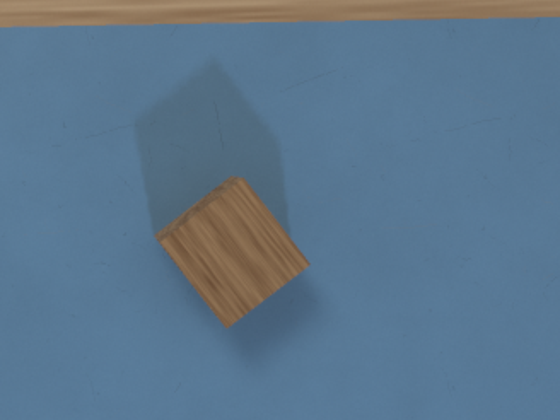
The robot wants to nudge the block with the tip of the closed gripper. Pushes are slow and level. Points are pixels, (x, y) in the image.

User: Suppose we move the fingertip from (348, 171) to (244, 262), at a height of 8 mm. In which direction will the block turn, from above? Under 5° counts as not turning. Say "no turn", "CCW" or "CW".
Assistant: CW
